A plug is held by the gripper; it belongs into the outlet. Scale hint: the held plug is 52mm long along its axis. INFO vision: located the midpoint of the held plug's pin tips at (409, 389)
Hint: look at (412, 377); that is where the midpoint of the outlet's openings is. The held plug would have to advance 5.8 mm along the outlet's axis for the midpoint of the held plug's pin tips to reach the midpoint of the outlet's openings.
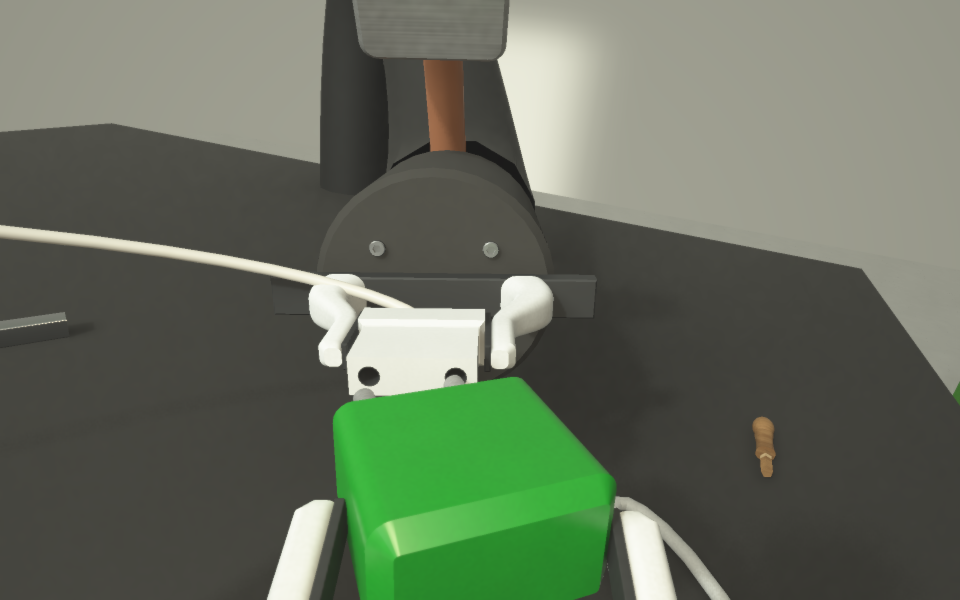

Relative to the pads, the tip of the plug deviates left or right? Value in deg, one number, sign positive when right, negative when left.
-22

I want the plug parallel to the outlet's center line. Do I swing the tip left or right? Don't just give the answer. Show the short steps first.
Tip at (409, 389)
50 mm back along its center line: (501, 566)
If it were straight, that would be at (357, 576)
The difference has a component of 137.9 px right
At about 7.62 px/mm, that's 137.9 / 7.62 = 18.1 mm
Its rear end leans asin(18.1 / 50) = 21° that way, so its tip points left
=> Right

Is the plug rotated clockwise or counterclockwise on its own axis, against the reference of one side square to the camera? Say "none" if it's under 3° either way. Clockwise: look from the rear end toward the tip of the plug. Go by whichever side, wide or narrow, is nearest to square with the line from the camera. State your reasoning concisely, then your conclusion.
Across its tip, its midline runs from (353, 398) to (461, 381)
Square to the camera, that would run from (358, 416) to (457, 363)
So it's rolled about 23° clockwise
=> Clockwise

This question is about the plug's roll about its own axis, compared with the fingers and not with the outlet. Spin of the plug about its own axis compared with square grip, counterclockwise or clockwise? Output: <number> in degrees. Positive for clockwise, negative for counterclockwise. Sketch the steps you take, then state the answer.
Across its tip, its midline runs from (353, 398) to (461, 381)
Square in the fingers, that would run from (353, 398) to (461, 381)
So it's rolled about 0°
=> 0

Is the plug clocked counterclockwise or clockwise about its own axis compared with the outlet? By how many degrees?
Clockwise, 1°
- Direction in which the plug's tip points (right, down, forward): [-0.35, -0.34, 0.87]
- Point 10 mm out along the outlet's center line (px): (406, 399)
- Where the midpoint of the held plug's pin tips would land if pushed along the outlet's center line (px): (412, 376)
